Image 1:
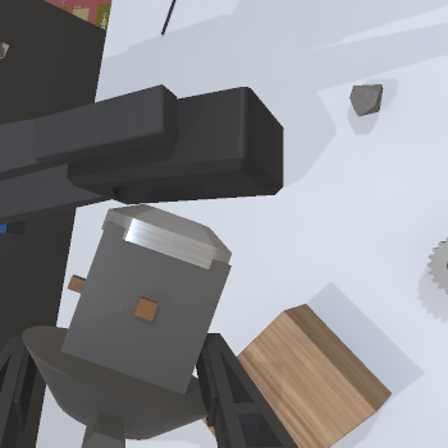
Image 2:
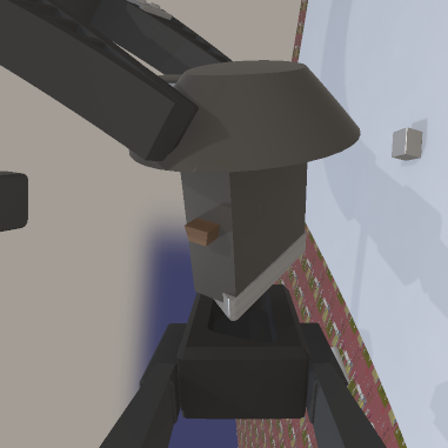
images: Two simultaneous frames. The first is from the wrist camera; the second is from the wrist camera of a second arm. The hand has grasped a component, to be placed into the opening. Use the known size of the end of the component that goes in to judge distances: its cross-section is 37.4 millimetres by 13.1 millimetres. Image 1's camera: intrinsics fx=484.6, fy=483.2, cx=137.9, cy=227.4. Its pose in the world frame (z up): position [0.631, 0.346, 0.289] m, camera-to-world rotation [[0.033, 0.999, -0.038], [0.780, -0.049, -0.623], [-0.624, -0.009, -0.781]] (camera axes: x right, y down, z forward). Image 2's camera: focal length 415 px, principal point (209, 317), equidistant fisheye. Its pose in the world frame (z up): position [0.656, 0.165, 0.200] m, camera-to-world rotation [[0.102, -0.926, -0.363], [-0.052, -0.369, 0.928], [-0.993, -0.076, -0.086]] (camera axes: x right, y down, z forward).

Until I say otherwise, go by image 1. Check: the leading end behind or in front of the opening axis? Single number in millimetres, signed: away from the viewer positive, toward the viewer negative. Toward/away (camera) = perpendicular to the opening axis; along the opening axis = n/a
2.9
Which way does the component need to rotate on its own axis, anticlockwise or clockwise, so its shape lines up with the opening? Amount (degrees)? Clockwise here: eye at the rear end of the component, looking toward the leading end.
anticlockwise, 33.7°
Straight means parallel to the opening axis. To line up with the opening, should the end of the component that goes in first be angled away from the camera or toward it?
away
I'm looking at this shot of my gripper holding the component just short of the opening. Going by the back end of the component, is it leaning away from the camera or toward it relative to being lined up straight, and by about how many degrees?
Away from the camera, 8.1°
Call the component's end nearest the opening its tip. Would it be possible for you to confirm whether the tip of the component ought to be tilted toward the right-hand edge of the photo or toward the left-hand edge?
It ought to be tilted toward the left-hand edge.
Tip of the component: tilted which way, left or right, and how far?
17.2° to the right
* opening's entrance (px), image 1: (170, 190)
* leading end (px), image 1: (177, 215)
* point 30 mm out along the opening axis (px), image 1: (165, 302)
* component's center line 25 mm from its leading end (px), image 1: (146, 301)
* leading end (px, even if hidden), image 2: (254, 287)
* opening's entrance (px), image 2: (241, 310)
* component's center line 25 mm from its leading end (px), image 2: (252, 204)
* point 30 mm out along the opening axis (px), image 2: (239, 201)
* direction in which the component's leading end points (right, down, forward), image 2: [0.08, 0.76, 0.65]
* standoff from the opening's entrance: 6.4 mm
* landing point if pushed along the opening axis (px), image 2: (254, 309)
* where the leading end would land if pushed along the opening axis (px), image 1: (178, 192)
